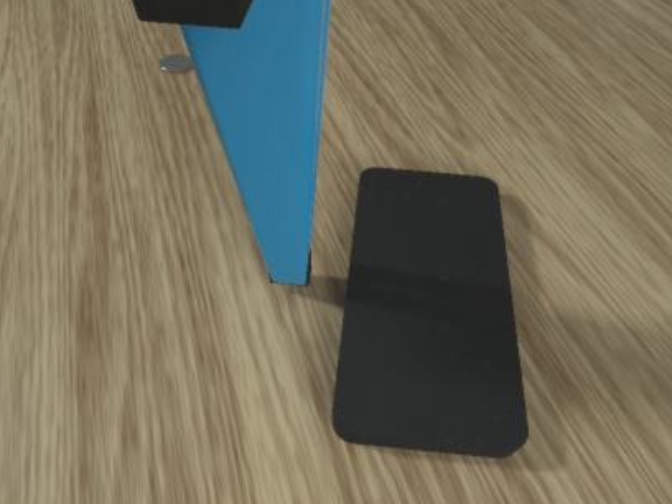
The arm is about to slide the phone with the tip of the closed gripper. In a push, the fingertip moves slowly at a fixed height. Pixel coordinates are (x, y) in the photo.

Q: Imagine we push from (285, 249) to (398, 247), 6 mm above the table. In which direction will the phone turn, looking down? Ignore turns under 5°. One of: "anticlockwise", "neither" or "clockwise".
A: clockwise
